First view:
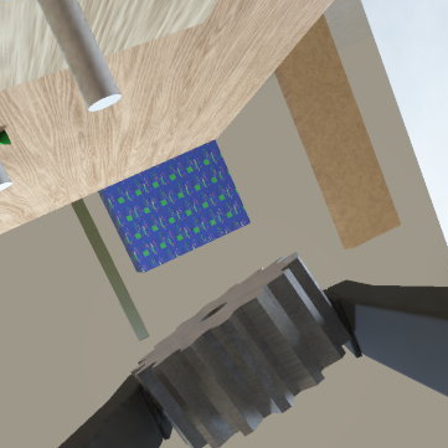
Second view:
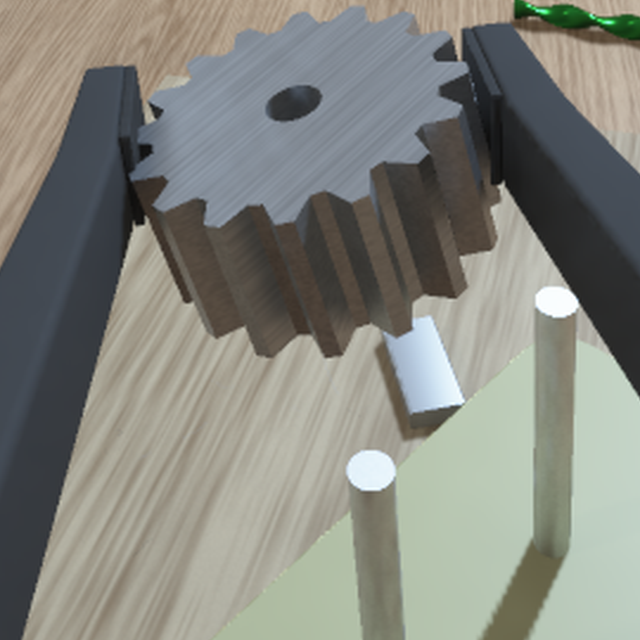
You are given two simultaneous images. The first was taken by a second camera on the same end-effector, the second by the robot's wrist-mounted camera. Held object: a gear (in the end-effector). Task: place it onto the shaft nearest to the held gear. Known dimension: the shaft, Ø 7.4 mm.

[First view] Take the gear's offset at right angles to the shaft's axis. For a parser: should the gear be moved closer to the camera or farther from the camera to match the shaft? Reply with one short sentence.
It should be moved farther from the camera.
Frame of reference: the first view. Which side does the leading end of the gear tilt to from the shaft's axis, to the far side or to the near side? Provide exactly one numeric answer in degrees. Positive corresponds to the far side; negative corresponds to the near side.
1.4
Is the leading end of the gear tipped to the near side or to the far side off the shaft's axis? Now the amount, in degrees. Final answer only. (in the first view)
1.4° to the far side
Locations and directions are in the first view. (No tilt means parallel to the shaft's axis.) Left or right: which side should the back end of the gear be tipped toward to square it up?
Left
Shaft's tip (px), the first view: [105, 102]
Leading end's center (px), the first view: [213, 312]
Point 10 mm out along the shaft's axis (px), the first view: [126, 149]
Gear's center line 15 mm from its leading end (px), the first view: [251, 365]
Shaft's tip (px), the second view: [370, 470]
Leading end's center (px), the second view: [335, 226]
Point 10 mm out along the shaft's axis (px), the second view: [367, 423]
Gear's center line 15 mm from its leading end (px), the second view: [305, 139]
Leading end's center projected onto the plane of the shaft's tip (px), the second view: [356, 478]
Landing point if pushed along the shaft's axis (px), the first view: [114, 96]
